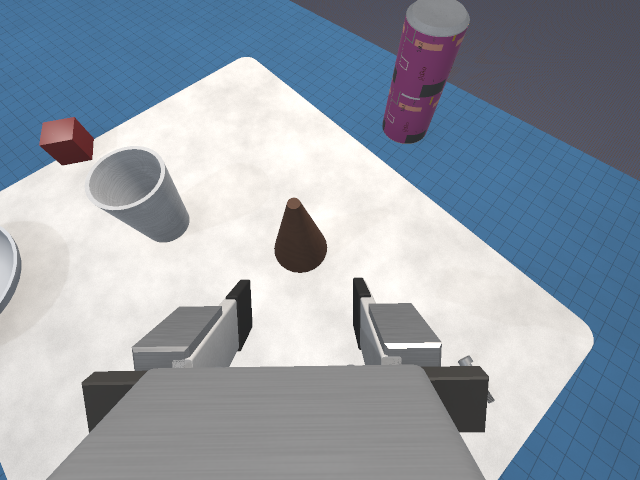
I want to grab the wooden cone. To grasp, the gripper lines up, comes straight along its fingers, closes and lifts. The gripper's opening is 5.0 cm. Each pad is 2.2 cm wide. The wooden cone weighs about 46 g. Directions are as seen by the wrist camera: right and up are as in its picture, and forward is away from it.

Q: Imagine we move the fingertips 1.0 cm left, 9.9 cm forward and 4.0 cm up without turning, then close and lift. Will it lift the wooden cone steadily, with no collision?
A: No.

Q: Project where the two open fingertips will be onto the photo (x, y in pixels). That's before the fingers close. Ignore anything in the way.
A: (264, 229) and (327, 228)

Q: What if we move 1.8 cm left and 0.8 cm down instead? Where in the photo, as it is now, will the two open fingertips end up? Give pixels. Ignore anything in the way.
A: (216, 320) and (317, 318)

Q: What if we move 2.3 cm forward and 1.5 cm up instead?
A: (260, 268) and (348, 267)
